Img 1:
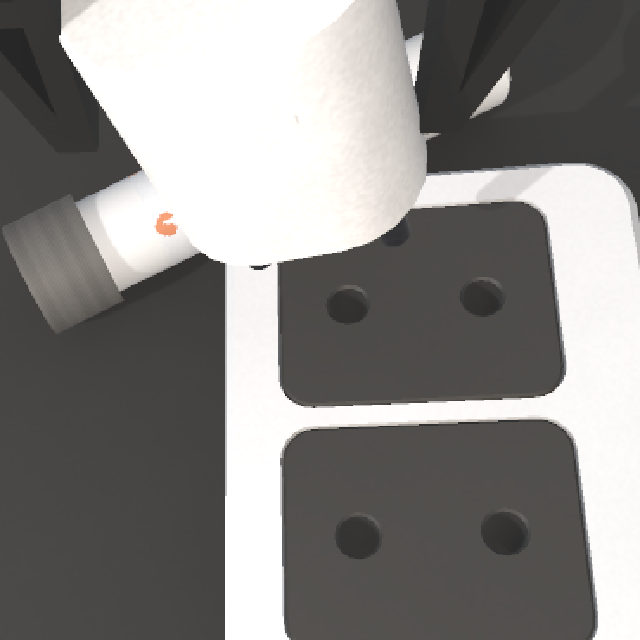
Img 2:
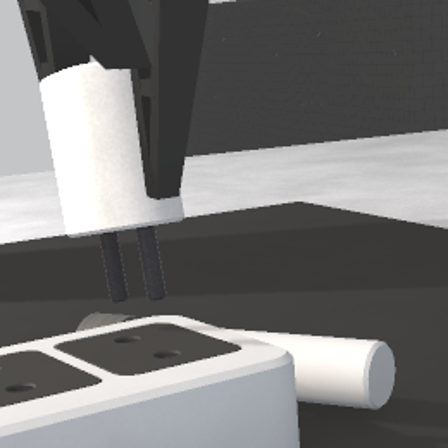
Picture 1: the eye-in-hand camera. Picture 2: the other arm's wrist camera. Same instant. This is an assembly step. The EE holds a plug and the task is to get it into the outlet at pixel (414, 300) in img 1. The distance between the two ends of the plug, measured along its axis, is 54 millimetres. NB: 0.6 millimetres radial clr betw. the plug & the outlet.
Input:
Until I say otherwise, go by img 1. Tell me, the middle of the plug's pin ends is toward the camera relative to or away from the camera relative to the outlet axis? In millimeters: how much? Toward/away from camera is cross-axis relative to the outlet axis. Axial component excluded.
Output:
4.6 mm away
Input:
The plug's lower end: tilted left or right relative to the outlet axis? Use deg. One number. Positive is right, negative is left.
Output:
10
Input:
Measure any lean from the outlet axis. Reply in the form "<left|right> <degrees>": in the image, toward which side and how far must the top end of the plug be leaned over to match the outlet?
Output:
right 10
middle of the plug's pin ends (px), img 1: [327, 246]
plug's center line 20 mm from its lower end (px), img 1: [293, 166]
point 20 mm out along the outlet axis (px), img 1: [420, 227]
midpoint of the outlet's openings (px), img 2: [146, 346]
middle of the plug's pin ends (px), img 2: [138, 300]
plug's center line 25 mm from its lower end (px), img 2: [119, 194]
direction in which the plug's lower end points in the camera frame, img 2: [0.15, 0.98, 0.15]
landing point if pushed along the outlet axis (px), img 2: [141, 333]
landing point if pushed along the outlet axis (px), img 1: [329, 274]
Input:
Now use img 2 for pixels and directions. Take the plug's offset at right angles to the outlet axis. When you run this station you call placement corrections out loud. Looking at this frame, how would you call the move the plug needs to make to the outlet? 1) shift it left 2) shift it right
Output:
2
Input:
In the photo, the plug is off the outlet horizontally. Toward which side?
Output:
The left side
